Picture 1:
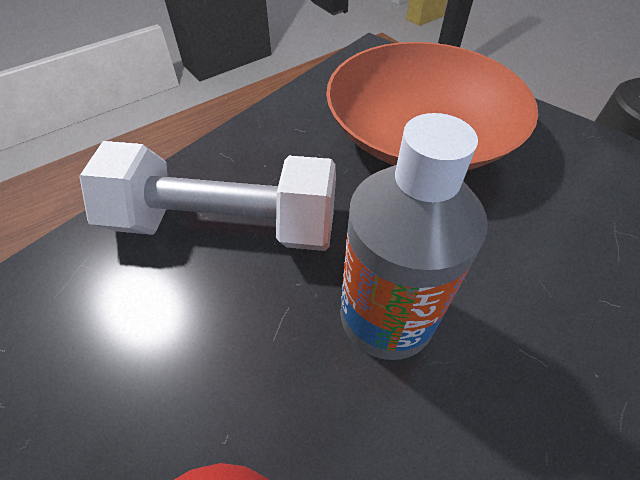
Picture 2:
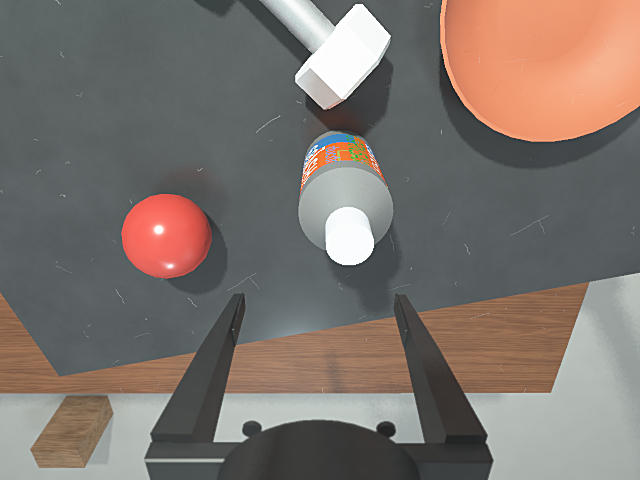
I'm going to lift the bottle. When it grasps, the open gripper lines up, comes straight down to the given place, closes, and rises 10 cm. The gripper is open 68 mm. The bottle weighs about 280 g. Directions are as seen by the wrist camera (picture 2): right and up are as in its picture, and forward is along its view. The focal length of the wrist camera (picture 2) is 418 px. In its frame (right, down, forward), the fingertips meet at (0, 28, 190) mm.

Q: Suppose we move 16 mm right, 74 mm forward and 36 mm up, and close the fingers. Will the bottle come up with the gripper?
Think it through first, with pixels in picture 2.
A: Open fingertips: (291, 226) and (398, 226)
Their height above the table: 127 mm
Way in: clear.
The fingers overlap it by 24 mm from their tips.
Width at the pads: 27 mm
Once gripped, the pads press on it head-on.
Weight: about 280 g
Center of mass: (342, 190), 0 mm horizontally from the middle of where it's gripped
The pads can hold that.
Answer: Yes

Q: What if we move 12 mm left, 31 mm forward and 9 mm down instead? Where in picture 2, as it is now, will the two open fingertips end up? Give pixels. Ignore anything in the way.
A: (231, 308) and (360, 309)

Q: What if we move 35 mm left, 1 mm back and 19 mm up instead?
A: (167, 258) and (317, 258)

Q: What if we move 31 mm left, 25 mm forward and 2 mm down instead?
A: (192, 298) and (324, 299)
